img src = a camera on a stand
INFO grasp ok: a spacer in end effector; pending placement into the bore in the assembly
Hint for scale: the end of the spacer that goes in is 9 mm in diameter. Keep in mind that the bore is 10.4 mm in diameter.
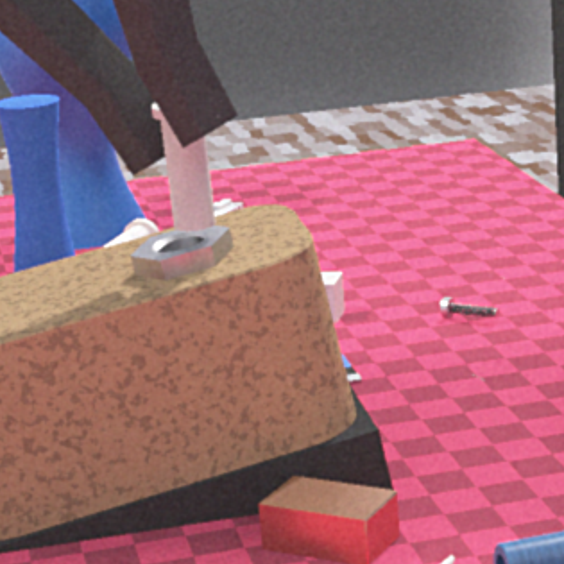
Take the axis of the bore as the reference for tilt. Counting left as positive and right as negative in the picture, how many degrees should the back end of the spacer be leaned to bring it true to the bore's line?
8°

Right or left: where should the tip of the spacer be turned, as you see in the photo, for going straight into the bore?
right

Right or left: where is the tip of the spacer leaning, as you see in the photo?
left

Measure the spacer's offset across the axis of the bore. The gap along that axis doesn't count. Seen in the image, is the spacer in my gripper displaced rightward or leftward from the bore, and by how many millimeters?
Rightward, 4.0 mm

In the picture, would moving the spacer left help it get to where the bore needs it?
Yes
